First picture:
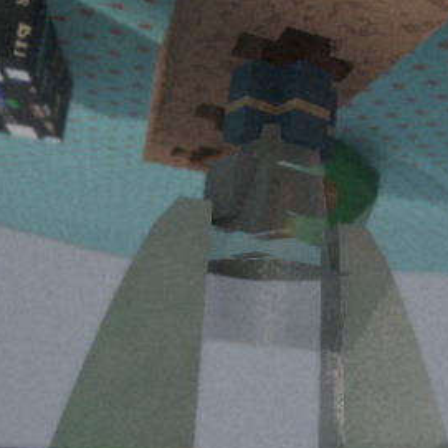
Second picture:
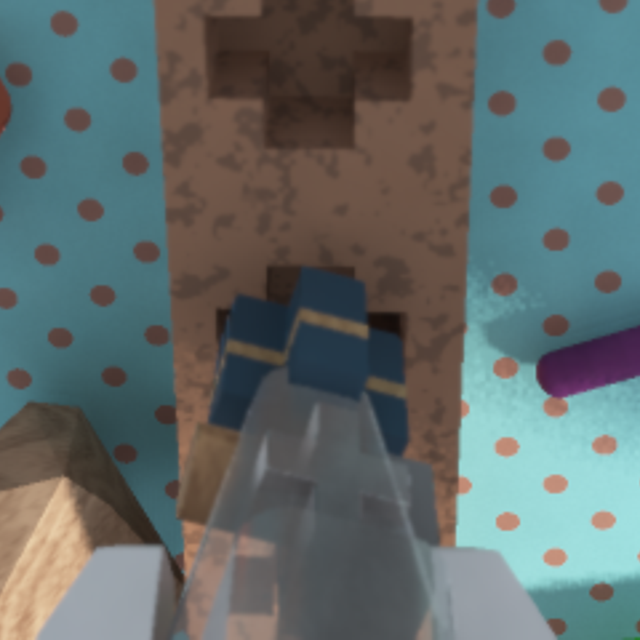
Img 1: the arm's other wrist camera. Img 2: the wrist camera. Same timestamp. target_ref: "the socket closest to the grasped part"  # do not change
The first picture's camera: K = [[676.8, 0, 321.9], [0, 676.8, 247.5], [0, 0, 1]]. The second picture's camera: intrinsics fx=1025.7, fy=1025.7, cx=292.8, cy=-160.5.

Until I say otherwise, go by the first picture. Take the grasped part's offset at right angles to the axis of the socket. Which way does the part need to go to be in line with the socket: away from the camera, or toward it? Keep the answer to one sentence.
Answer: It needs to go toward the camera.

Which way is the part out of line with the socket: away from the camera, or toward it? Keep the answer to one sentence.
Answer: It is out of line away from the camera.

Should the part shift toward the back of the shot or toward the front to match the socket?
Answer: Toward the front

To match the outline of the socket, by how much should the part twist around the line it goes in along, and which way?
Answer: Anticlockwise, 16°.

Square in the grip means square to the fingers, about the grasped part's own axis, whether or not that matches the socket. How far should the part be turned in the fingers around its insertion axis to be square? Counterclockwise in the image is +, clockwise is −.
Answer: 18°

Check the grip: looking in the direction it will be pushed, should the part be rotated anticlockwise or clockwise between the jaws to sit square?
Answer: It should be rotated anticlockwise between the jaws.

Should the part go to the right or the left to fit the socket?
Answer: It should go to the right.

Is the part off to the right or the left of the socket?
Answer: It's off to the left.
